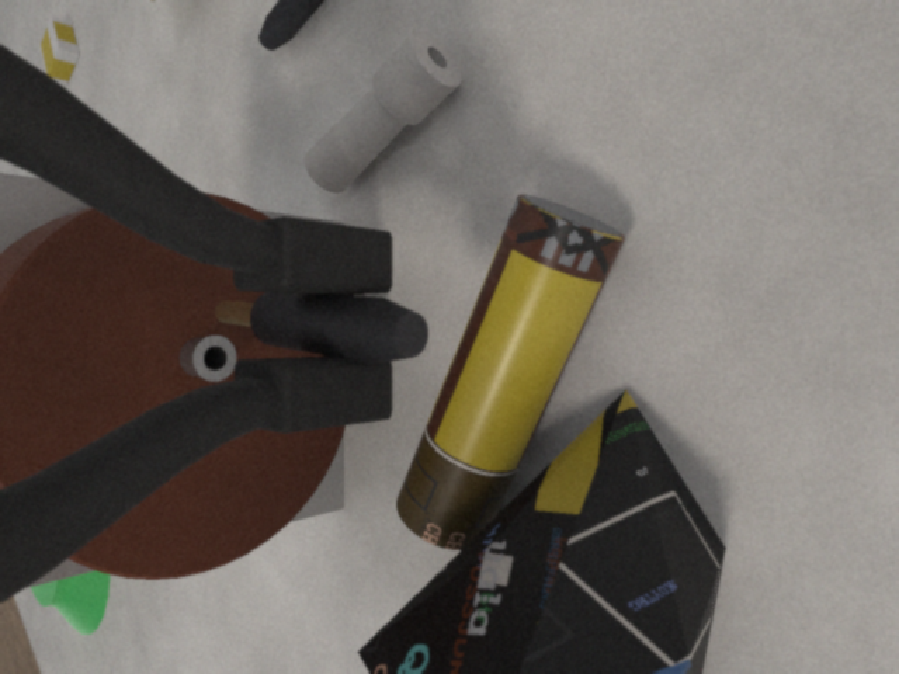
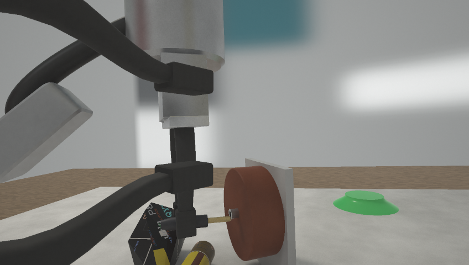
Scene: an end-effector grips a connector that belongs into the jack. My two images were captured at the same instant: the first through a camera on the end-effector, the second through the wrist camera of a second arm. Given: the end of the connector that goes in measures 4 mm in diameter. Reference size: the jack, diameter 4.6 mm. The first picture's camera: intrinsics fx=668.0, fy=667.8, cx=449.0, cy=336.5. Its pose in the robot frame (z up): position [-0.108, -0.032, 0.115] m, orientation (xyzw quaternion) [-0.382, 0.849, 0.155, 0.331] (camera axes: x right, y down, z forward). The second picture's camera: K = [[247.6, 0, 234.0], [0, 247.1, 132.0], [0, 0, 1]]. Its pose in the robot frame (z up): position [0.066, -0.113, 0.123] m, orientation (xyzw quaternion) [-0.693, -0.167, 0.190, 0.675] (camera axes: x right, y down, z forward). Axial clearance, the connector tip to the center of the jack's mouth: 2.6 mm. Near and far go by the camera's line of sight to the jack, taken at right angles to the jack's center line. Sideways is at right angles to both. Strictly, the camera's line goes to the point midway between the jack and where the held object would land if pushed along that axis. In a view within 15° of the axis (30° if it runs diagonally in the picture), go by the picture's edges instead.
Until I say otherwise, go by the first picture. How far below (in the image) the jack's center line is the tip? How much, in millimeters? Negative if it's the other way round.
-8.6
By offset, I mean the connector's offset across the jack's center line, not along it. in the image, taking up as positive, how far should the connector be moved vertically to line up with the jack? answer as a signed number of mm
-8.6 mm
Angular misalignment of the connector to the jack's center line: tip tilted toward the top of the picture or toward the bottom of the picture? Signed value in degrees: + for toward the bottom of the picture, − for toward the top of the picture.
-4
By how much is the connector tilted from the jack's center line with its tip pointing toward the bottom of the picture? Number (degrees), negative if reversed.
-4
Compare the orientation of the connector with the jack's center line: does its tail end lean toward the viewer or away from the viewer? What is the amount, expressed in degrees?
toward, 2°
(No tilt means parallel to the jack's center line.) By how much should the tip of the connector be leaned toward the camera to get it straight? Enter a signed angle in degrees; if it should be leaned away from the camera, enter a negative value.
2°
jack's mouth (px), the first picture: (215, 358)
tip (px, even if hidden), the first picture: (224, 311)
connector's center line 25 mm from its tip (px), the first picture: (299, 321)
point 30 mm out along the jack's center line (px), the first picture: (311, 365)
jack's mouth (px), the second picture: (230, 214)
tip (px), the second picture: (230, 218)
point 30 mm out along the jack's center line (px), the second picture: (193, 219)
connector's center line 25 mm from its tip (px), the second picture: (197, 221)
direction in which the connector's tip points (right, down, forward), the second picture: [0.97, 0.00, 0.25]
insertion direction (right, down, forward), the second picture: [0.95, -0.04, 0.32]
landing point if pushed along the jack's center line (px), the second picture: (233, 218)
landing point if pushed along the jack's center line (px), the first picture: (217, 311)
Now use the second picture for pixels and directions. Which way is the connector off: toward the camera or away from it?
Toward the camera, 7.9 mm.
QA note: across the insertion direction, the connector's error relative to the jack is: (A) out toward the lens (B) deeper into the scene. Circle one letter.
A
